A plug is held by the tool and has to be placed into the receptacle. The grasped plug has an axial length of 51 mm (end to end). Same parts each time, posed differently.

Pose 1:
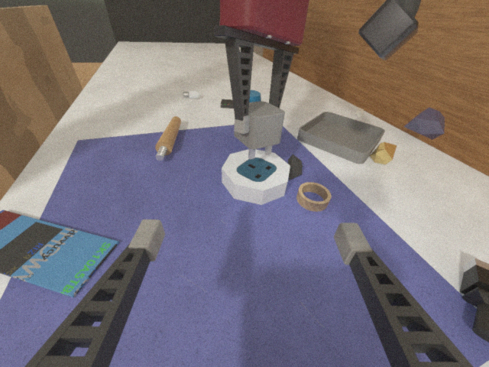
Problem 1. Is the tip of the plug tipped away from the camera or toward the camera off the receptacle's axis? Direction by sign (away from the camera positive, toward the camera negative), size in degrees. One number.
-3
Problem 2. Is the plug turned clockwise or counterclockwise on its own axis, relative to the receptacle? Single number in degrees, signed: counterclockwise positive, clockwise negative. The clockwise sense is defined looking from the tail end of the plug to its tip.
-23
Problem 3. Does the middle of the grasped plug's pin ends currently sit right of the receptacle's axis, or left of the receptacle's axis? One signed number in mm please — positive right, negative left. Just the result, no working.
-4
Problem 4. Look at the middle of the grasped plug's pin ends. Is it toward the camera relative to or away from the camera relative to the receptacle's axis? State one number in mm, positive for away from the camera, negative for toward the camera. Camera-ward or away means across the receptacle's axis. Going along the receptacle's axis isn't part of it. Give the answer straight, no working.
6
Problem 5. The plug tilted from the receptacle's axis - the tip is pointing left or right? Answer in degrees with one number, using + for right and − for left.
1
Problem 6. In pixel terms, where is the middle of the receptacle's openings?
[256, 168]
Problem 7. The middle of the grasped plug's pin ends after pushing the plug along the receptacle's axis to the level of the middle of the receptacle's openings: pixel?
[254, 165]

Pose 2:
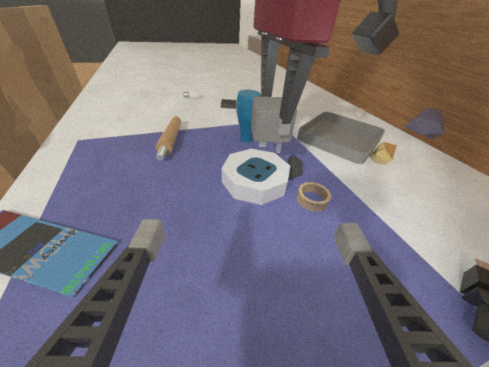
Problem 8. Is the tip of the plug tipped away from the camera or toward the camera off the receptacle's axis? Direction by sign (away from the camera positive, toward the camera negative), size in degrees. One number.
1
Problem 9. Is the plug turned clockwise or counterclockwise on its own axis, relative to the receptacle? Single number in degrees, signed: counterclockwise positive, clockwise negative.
41
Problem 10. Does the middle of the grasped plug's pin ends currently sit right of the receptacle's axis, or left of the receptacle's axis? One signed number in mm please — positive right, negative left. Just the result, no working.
10
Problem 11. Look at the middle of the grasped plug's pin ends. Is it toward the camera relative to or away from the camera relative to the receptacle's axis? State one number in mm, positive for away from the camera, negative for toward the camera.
18
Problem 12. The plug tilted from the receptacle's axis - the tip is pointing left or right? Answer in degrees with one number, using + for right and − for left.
0
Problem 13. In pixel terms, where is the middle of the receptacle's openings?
[256, 168]
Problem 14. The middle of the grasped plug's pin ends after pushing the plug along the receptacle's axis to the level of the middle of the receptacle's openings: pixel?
[266, 161]

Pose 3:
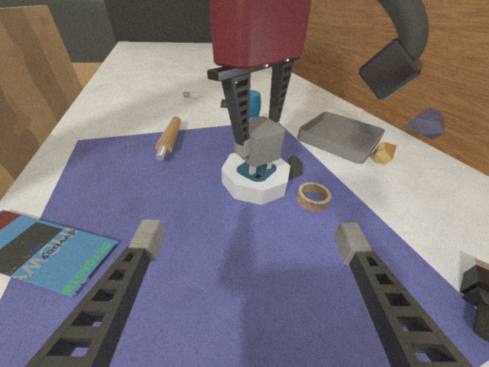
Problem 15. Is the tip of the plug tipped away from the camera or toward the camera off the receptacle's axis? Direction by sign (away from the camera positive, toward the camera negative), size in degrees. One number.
-1
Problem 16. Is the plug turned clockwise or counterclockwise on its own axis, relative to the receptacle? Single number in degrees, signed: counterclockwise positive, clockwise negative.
-20
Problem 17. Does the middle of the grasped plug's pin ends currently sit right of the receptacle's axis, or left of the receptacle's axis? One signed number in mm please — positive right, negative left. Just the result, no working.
-2
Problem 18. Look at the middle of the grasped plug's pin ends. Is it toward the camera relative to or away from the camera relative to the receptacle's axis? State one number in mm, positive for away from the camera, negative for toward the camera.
-3
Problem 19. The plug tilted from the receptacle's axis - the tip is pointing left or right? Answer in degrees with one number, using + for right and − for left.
0
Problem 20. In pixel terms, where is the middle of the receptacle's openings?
[256, 168]
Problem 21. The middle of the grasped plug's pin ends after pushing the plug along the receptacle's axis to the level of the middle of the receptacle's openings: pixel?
[255, 170]

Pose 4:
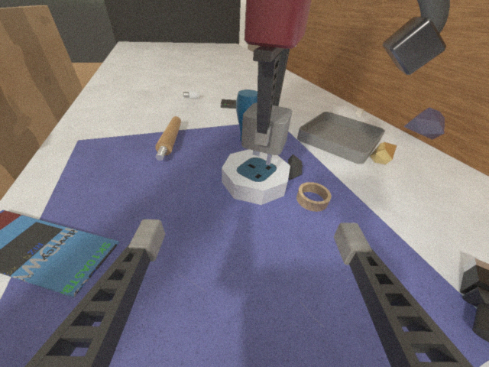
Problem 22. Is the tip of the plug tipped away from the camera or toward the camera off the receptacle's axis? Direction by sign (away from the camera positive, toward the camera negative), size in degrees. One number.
0
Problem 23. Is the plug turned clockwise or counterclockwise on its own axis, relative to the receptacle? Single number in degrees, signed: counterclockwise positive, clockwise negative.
18
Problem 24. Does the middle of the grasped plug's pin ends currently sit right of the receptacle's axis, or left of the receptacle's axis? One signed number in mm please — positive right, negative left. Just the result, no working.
5
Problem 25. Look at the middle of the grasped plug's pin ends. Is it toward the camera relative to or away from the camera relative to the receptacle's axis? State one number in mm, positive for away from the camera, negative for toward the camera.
-3
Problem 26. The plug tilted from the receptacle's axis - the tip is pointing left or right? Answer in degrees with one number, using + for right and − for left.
0
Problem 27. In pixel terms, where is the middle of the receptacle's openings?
[256, 168]
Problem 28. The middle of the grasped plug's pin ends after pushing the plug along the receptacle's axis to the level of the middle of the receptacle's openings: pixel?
[260, 170]

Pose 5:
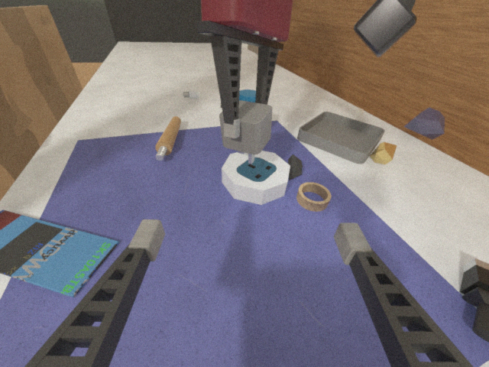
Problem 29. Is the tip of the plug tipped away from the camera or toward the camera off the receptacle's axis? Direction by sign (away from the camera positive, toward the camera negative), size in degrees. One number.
4
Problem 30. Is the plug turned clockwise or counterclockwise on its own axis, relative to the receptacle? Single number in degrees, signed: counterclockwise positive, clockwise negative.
12
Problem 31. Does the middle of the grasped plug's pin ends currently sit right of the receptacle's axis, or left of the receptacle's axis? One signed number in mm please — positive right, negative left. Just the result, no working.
-12
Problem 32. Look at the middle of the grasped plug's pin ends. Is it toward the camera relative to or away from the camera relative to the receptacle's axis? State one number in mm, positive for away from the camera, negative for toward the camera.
-5
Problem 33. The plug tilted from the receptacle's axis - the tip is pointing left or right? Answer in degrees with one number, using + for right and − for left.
5
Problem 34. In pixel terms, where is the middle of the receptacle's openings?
[256, 168]
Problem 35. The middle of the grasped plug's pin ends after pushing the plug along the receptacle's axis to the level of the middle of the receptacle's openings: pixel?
[246, 170]

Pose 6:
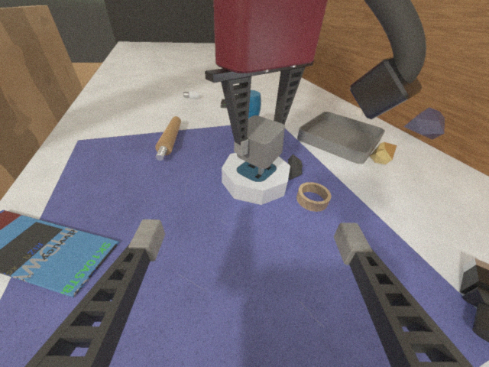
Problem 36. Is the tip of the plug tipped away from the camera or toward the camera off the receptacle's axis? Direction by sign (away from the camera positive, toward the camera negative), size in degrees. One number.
8
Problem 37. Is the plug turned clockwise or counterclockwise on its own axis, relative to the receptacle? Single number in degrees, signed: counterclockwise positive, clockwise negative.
1
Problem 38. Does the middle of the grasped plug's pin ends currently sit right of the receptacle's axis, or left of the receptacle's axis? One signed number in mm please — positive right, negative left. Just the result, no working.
3
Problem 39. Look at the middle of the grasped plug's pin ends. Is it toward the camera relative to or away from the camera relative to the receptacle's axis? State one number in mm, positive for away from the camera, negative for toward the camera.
6
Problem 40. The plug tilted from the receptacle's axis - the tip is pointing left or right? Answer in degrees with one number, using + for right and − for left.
5
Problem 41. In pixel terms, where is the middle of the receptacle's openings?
[256, 168]
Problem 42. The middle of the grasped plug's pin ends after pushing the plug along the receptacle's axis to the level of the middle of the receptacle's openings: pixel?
[259, 166]

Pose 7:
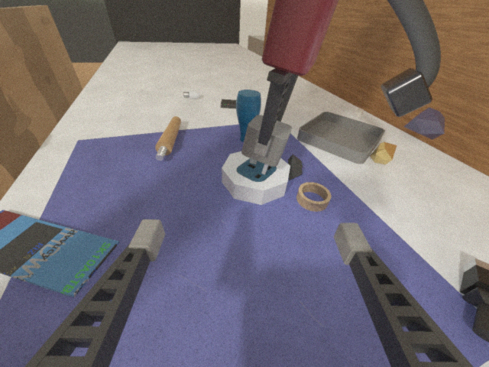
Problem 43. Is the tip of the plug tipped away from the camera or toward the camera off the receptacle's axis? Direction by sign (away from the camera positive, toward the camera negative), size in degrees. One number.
-2
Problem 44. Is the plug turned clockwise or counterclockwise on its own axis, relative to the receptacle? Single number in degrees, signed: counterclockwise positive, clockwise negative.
17
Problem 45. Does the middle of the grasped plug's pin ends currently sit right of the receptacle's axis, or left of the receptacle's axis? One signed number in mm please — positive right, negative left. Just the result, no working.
2
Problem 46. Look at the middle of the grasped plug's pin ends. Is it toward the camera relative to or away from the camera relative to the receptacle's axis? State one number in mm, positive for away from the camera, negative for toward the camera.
1
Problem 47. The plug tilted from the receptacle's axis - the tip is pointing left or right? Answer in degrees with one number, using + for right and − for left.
-9
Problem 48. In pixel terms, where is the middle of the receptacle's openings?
[256, 168]
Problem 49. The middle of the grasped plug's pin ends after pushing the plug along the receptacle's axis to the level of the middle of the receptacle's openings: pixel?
[258, 168]

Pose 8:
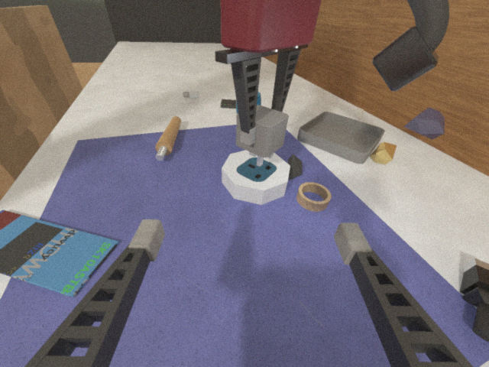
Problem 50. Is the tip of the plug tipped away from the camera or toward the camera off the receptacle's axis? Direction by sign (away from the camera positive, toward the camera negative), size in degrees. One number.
0
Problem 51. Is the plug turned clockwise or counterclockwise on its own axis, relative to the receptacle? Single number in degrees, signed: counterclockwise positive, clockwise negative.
0
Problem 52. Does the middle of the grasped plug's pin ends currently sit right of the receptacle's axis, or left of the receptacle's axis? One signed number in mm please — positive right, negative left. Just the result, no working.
0
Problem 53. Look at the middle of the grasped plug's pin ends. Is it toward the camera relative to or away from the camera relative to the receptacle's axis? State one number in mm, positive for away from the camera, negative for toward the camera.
0
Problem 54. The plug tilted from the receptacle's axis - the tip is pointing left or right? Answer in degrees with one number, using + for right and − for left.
0
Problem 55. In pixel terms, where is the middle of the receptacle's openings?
[256, 168]
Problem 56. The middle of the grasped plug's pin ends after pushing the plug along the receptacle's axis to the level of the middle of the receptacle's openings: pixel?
[256, 168]
